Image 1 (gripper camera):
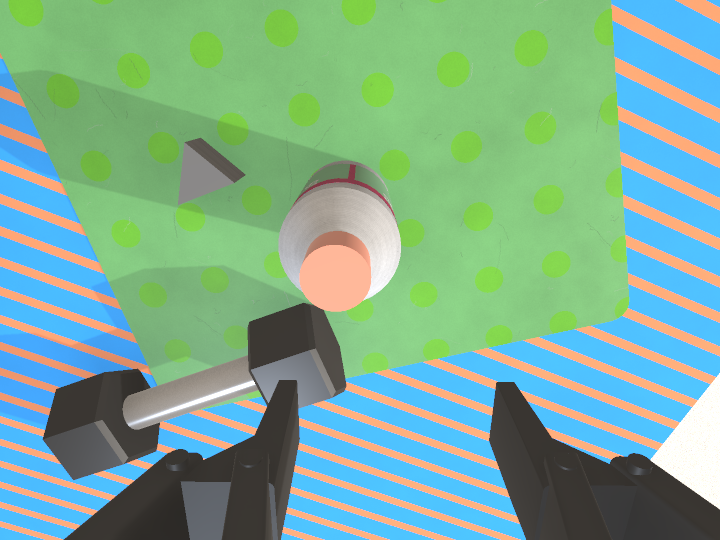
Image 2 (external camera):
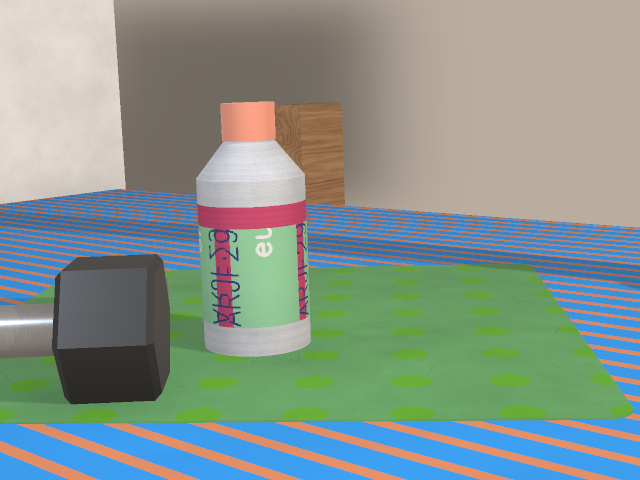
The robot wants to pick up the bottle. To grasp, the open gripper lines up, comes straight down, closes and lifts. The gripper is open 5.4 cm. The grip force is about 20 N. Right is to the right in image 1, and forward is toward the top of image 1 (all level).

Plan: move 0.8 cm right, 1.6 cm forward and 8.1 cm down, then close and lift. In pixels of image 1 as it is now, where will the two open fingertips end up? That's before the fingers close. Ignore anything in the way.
[338, 260] and [464, 261]

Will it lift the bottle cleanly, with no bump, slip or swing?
No

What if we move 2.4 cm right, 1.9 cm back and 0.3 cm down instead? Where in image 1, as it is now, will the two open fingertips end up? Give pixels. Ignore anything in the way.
[381, 458] and [562, 460]

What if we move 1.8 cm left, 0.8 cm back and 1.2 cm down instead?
[245, 409] and [420, 410]
